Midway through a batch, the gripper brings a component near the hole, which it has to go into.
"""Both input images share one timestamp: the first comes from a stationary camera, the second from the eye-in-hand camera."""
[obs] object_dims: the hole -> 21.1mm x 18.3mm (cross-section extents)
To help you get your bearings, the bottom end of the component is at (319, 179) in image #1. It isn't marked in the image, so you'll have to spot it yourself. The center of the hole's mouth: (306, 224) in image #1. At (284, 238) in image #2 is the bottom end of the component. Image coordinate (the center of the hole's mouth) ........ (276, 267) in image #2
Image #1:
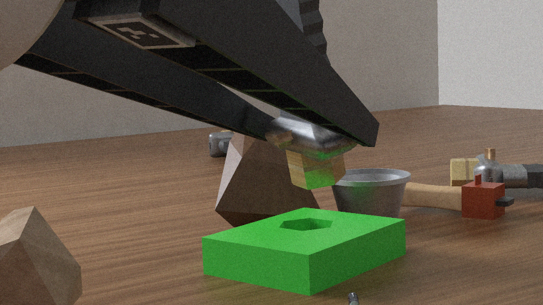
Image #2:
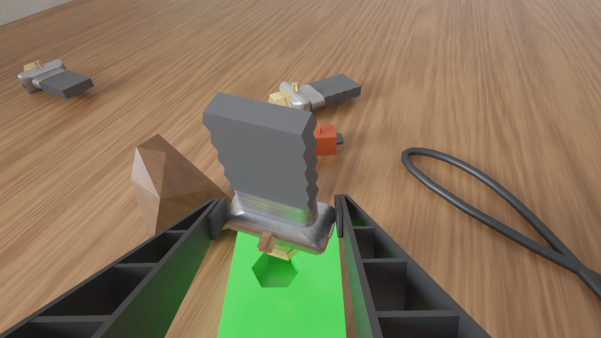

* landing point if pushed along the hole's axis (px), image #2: (287, 262)
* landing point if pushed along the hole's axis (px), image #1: (320, 224)
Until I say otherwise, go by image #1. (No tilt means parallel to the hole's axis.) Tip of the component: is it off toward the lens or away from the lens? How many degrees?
Away from the lens, 10.2°
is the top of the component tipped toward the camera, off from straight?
yes
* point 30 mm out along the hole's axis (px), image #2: (268, 219)
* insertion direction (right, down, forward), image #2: [0.04, 0.76, 0.65]
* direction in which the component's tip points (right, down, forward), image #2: [0.04, 0.59, 0.81]
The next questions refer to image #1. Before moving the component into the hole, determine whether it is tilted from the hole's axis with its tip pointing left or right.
right
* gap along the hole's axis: 16 mm
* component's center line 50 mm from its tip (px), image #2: (267, 159)
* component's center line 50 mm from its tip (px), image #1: (294, 42)
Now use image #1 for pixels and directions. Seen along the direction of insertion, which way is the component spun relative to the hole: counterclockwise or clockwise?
It's spun clockwise.
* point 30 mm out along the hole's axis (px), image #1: (303, 141)
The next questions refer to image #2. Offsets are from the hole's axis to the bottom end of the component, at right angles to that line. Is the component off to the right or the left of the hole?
It's off to the right.
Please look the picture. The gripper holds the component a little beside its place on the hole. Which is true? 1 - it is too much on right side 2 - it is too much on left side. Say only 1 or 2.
1
